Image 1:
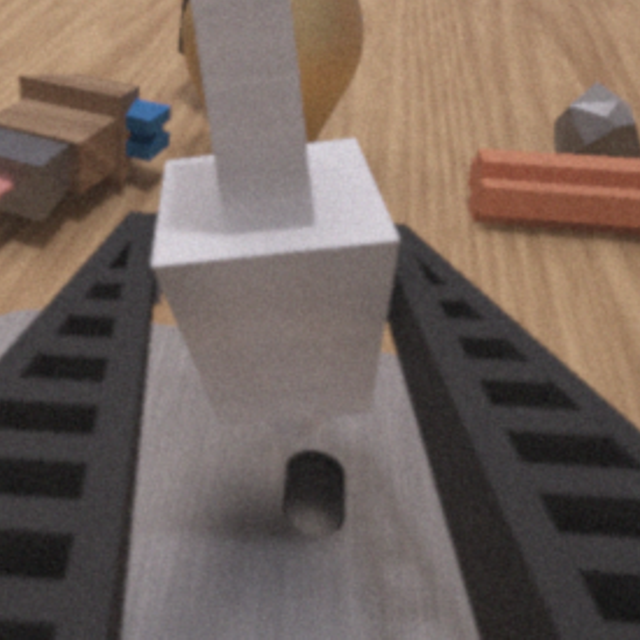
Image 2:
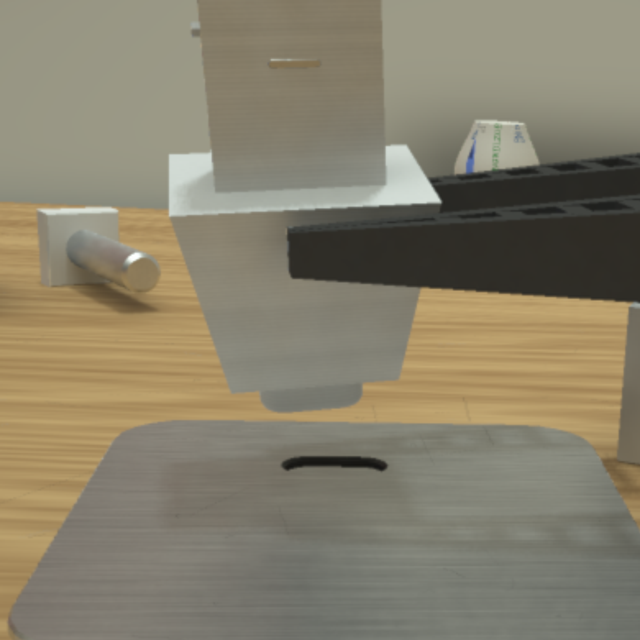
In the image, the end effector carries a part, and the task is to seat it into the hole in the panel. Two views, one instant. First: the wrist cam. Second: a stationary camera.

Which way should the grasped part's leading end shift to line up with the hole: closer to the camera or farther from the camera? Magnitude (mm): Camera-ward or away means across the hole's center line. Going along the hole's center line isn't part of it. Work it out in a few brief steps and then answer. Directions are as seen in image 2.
Image 2: leading end at (312, 399), hole at (334, 465)
Image 1: leading end at (293, 407), hole at (314, 490)
Let g be the gap along the axis, d the offset away from image 2's camera, and s the offset to the right in image 2
s ≈ -3.6 mm
In image 2 it looks 10.1 mm out along the axis: 0.95 g + 0.32 d = 10.1
In image 1 it looks -4.4 mm across the axis (right is positive): 1.0 d + 0.08 s = -4.4
Solving: g = 12.0 mm, d = -4.1 mm
Final answer: Farther, 4.1 mm

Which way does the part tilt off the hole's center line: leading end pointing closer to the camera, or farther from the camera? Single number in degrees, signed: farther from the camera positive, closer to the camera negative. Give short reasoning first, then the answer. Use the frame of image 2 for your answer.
If it were straight, the part would be seen about 74° from end-on
It's seen about 64° from end-on
Its upper end leans 74 - 64 = 10° closer to the camera, so its leading end points farther from the camera
Final answer: 10

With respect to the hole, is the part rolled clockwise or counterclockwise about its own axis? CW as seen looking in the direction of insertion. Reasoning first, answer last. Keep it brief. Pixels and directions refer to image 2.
Across its leading end, its midline runs from (263, 404) to (359, 395)
Matched to the hole, that would run from (263, 401) to (360, 398)
So it's rolled about 7° counterclockwise
Final answer: Counterclockwise
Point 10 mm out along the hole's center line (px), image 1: (320, 438)
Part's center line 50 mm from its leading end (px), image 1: (252, 94)
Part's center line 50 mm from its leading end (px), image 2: (292, 71)
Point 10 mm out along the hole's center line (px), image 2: (335, 405)
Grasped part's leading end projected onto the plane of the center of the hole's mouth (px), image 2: (311, 473)
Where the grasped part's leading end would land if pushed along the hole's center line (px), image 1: (287, 469)
